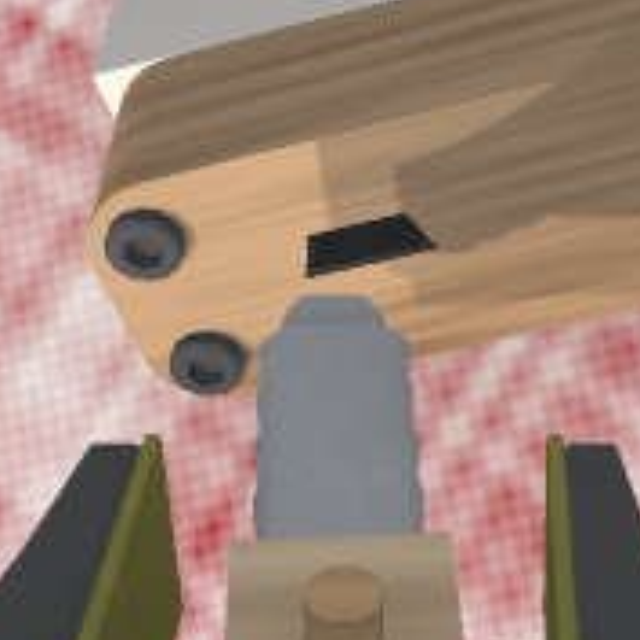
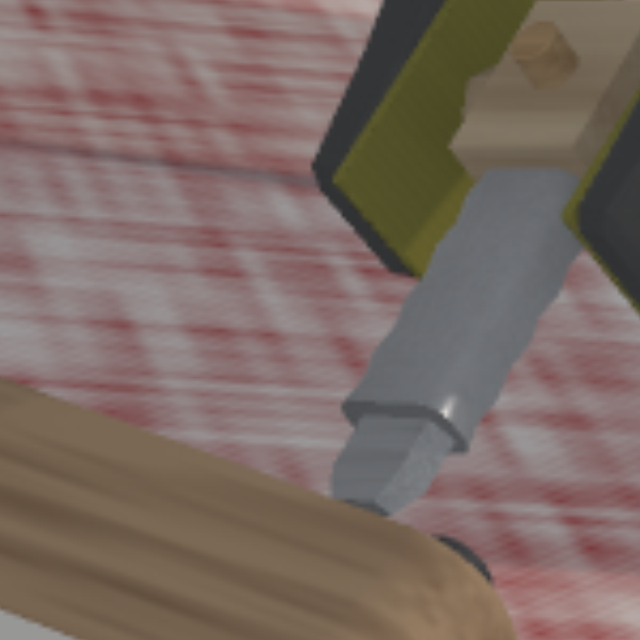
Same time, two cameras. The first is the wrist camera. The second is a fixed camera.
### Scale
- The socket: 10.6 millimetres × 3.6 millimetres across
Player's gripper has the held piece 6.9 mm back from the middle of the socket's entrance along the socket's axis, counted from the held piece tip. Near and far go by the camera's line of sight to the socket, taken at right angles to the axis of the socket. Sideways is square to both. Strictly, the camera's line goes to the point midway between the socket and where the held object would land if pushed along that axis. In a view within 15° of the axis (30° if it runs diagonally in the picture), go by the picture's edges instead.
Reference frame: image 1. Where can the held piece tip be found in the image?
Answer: (332, 303)
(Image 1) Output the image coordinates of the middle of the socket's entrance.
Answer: (364, 244)
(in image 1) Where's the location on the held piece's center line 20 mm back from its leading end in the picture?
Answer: (337, 465)
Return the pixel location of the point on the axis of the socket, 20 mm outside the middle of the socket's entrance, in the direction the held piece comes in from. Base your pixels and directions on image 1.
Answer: (359, 411)
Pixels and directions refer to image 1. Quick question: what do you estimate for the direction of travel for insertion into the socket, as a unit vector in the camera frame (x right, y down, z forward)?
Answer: [-0.04, -0.64, 0.77]
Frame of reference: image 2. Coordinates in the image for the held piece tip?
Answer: (357, 507)
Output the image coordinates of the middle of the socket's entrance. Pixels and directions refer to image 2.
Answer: (283, 559)
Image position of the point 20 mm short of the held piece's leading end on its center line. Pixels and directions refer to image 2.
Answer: (471, 313)
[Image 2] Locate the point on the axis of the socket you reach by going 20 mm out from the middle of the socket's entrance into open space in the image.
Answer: (421, 381)
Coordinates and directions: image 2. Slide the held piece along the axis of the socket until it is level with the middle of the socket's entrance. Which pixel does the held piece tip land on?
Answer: (309, 569)
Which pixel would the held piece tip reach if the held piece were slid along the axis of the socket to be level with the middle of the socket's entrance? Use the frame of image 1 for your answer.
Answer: (335, 251)
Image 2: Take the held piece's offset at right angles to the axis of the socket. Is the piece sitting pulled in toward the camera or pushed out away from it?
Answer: Pulled in toward the camera, 1.5 mm.
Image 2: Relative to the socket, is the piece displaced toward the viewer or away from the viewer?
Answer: Toward the viewer
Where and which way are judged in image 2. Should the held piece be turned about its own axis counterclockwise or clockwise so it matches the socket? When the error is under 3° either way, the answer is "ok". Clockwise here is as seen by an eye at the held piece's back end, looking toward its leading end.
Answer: Counterclockwise
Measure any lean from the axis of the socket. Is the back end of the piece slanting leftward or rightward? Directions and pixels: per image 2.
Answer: It slants leftward.
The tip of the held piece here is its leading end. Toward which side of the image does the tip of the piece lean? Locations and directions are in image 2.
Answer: Right
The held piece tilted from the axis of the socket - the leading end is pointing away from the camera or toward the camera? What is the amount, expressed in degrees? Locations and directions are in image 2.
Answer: 1° away
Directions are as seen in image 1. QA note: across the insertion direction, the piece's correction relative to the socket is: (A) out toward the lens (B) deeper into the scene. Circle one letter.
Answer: A
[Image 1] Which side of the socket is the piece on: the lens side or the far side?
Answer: the far side
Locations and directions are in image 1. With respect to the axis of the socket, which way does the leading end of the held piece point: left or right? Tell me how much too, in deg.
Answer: 3° left
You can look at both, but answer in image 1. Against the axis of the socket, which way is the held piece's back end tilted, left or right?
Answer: Right
